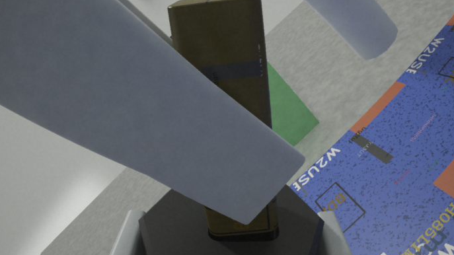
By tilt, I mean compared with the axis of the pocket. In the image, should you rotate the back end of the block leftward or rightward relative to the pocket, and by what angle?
Rightward, 6.9°

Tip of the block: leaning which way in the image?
Right

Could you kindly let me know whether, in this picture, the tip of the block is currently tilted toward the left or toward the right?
The tip is tilted toward the right.

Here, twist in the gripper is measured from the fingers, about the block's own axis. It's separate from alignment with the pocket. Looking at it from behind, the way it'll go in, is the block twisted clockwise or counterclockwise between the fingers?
clockwise

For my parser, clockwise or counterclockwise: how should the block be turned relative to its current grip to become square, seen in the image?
counterclockwise

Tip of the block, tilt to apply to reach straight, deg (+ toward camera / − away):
2.5°
